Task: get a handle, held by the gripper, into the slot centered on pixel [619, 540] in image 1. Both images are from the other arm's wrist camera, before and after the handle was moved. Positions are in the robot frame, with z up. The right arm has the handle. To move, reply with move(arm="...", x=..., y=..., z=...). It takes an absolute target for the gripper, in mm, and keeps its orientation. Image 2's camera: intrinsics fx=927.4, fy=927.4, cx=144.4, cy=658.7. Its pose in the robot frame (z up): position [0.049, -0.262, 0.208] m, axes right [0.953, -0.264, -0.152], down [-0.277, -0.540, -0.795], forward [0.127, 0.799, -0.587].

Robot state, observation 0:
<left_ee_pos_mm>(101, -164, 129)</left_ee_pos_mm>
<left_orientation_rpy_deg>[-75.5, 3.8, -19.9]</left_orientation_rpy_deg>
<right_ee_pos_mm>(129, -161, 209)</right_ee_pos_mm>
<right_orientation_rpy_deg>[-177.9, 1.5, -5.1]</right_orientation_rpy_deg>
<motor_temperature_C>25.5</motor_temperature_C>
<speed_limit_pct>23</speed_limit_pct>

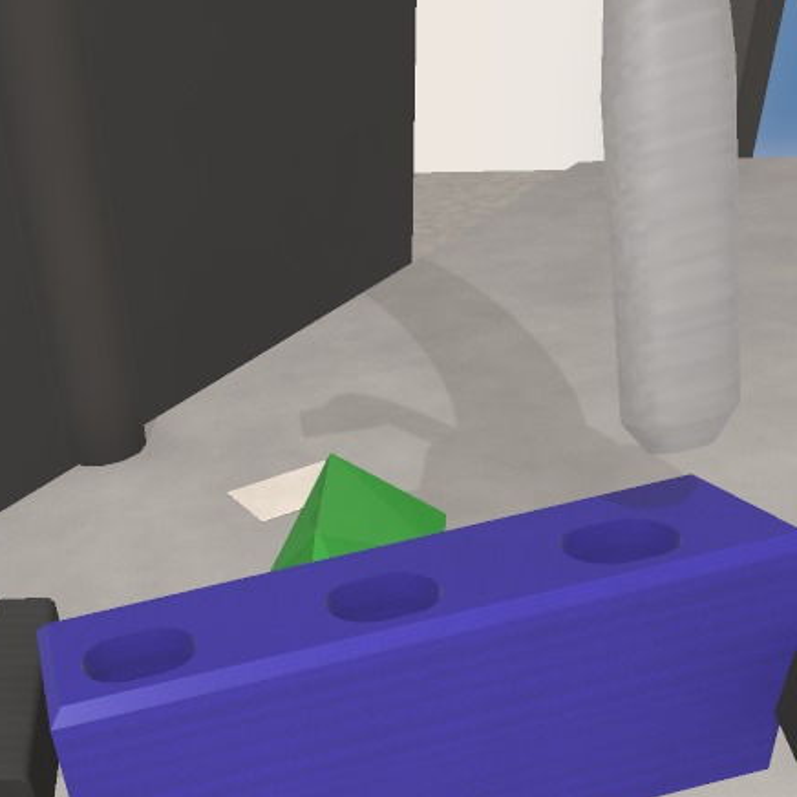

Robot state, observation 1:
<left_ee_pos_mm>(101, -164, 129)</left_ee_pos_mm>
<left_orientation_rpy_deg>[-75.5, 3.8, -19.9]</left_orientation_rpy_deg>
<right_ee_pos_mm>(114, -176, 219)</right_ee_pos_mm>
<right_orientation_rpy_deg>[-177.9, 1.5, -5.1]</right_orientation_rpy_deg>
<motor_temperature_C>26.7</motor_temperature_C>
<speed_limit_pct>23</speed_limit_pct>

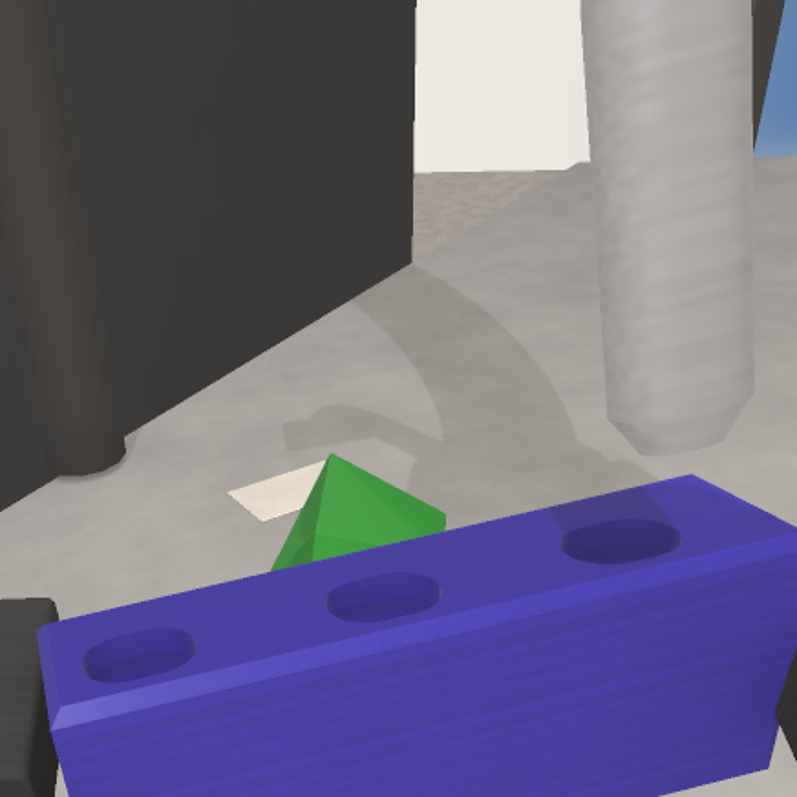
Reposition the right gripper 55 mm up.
move(arm="right", x=114, y=-176, z=274)
